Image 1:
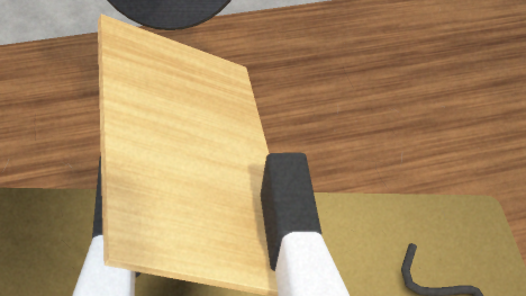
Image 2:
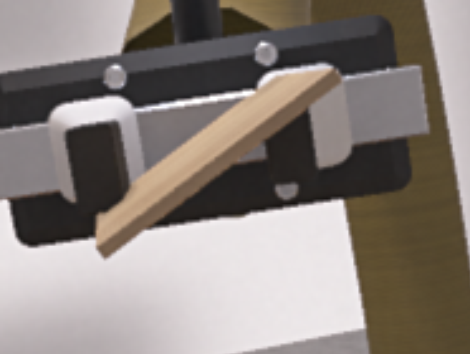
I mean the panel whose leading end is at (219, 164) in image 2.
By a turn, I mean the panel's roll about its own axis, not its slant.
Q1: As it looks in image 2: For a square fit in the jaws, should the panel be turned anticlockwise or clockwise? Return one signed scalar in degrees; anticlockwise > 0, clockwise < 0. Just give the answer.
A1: -28
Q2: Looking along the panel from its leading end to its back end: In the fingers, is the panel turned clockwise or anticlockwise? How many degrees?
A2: 28 degrees anticlockwise
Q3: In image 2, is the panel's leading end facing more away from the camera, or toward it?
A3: Toward
